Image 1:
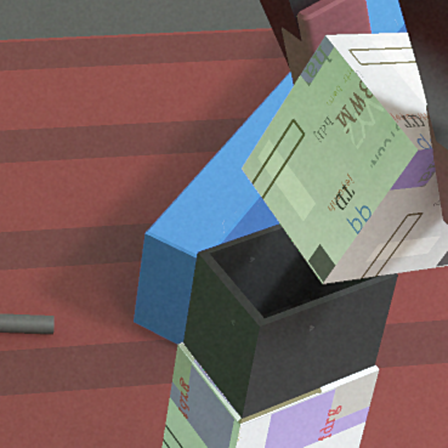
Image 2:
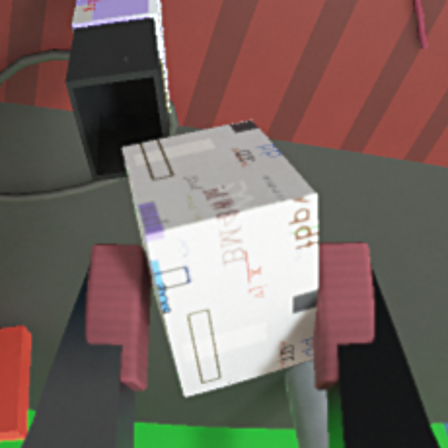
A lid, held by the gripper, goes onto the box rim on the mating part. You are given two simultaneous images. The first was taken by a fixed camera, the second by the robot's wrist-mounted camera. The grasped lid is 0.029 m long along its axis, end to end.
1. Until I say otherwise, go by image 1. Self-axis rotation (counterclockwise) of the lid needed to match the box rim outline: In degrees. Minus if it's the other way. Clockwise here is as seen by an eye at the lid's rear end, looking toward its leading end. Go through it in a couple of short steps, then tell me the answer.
Across its leading end, its midline runs from (317, 163) to (400, 273)
Matched to the box rim, that would run from (317, 163) to (400, 273)
So it's rolled about 0°
Answer: 0
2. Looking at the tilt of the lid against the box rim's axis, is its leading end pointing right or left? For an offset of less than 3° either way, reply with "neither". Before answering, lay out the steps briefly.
Leading end at (357, 216)
20 mm back along its center line: (418, 129)
If it were straight, that would be at (379, 122)
The difference has a component of 40.5 px right
At about 6.6 px/mm, that's 40.5 / 6.6 = 6.1 mm
Its rear end leans asin(6.1 / 20) = 18° that way, so its leading end points left
Answer: Left
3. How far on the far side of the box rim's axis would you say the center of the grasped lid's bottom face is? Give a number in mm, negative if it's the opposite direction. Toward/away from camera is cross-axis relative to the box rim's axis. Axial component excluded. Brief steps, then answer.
Image 1: leading end at (357, 216), box rim at (297, 263)
Image 2: leading end at (199, 211), box rim at (122, 129)
Let g be the gap along the axis, d the offset away from image 1's camera, and s the offset to the right in image 1
s ≈ 8.1 mm
In image 1 it looks 9.5 mm out along the axis: 0.73 g + 0.68 d - 0.01 s = 9.5
In image 2 it looks 16.0 mm out along the axis: 0.63 g - 0.44 d - 0.64 s = 16.0
Solving: g = 24.8 mm, d = -12.6 mm
Answer: -12.6
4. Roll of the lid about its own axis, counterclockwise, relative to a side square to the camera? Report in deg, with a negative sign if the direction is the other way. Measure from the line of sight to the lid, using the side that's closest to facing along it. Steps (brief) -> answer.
Across its leading end, its midline runs from (317, 163) to (400, 273)
Square to the camera, that would run from (295, 173) to (421, 261)
So it's rolled about 31° clockwise
Answer: -31
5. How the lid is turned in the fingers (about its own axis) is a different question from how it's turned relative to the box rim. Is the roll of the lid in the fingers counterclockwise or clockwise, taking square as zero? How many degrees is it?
Counterclockwise, 5°
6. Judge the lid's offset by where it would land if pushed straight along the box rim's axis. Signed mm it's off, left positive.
-8.1 mm
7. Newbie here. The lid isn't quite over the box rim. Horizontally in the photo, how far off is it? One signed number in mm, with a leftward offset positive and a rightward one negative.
-8.1 mm
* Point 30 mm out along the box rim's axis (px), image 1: (324, 134)
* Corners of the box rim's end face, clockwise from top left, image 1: (197, 251), (331, 205), (398, 274), (259, 326)
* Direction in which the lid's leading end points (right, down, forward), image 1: [-0.36, 0.75, 0.56]
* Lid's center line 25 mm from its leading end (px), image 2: (236, 289)
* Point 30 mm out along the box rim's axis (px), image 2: (123, 232)
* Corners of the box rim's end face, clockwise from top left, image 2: (65, 82), (158, 69), (173, 171), (93, 181)
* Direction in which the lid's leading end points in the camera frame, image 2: [-0.29, -0.44, 0.85]
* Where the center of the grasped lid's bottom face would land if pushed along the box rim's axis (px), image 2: (188, 131)
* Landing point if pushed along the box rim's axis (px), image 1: (332, 323)
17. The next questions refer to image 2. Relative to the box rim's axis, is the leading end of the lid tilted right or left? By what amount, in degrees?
Left, 8°
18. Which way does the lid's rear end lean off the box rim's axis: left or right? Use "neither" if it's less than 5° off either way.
Right
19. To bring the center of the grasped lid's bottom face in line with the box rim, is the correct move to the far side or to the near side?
Near side
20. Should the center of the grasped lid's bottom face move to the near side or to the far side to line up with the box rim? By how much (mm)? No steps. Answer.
Near side, 1.8 mm
